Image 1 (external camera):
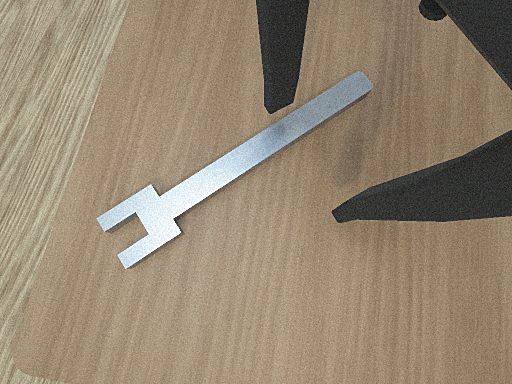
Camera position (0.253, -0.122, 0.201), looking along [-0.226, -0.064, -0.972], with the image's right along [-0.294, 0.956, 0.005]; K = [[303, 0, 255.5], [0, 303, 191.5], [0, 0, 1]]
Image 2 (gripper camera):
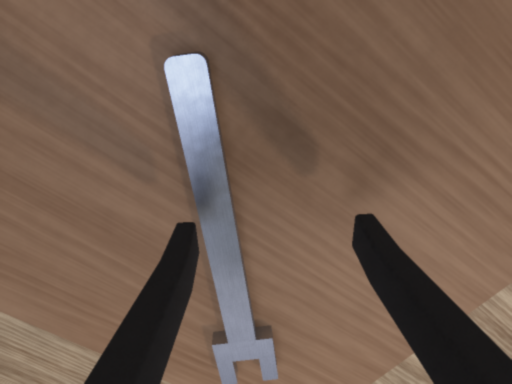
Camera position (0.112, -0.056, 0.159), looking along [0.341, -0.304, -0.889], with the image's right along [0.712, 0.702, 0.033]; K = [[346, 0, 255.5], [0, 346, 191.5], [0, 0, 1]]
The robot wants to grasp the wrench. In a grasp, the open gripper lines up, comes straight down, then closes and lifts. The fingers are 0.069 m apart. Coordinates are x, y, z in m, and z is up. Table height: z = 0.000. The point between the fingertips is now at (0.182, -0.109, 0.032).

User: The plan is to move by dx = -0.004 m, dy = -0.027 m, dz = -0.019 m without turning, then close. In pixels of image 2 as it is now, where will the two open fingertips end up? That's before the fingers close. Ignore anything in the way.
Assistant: (161, 244) and (296, 238)

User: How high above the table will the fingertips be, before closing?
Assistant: 0.013 m

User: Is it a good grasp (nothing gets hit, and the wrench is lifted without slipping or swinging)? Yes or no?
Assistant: No

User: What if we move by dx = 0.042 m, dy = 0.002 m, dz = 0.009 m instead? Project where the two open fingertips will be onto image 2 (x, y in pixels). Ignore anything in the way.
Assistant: (269, 299) and (419, 292)

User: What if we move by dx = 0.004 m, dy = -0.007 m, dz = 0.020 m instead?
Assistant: (186, 284) and (358, 276)
